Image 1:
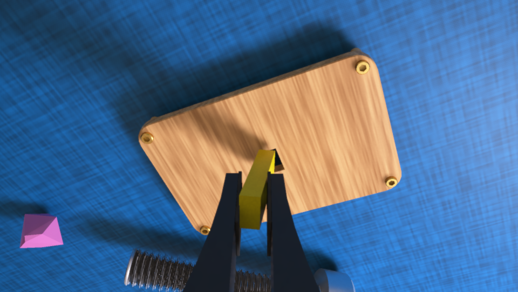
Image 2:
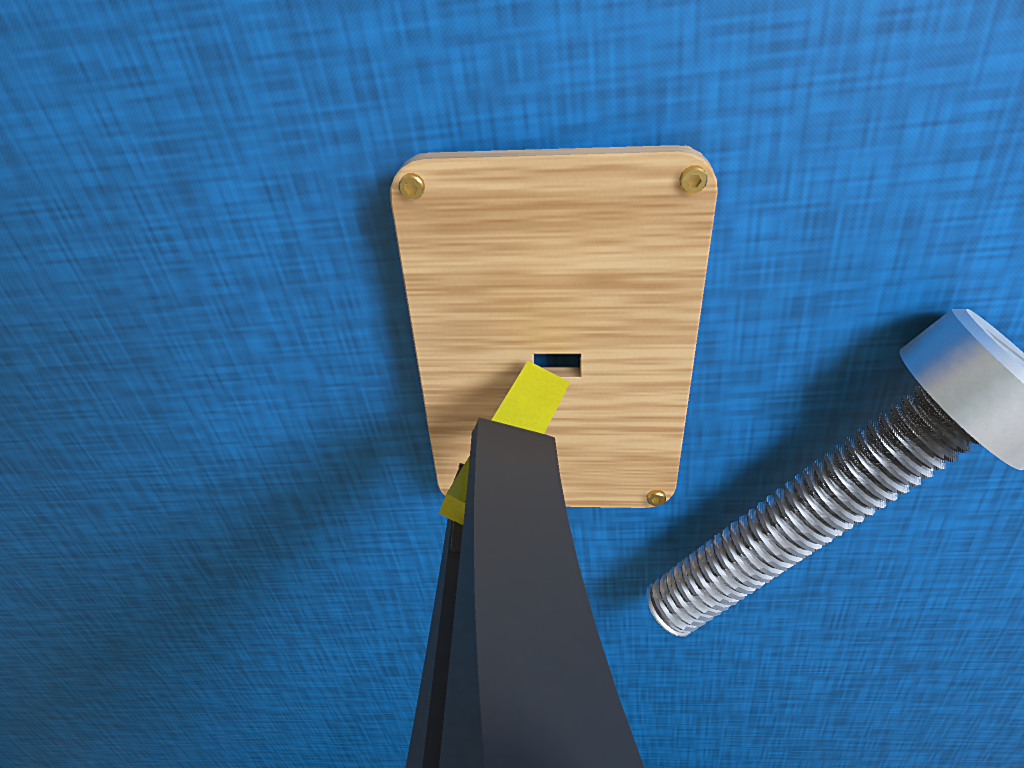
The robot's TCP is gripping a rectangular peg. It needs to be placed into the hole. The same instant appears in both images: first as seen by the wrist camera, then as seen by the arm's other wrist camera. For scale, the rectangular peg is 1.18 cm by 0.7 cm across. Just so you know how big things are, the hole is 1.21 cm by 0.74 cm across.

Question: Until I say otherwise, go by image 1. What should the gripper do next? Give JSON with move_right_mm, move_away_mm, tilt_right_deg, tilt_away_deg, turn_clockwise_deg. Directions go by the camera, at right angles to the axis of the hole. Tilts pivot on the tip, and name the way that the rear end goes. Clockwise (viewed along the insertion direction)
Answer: {"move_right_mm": 2.6, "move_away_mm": 2.3, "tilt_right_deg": 6, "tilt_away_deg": 16, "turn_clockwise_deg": -21}
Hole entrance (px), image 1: (272, 161)
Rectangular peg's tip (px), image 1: (266, 162)
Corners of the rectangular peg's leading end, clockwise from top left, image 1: (259, 149), (275, 150), (273, 175), (258, 174)
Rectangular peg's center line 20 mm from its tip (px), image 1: (260, 180)
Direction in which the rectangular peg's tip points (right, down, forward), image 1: [0.13, -0.30, 0.95]
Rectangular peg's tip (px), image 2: (544, 381)
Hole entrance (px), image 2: (556, 366)
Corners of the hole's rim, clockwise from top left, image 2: (532, 354), (580, 354), (580, 377), (533, 377)
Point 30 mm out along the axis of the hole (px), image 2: (554, 445)
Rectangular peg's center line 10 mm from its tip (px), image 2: (531, 404)
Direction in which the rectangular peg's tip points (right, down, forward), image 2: [0.35, -0.57, 0.74]
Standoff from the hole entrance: 0.0043 m
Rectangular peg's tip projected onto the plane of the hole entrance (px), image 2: (544, 371)
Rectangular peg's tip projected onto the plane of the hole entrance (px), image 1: (266, 157)
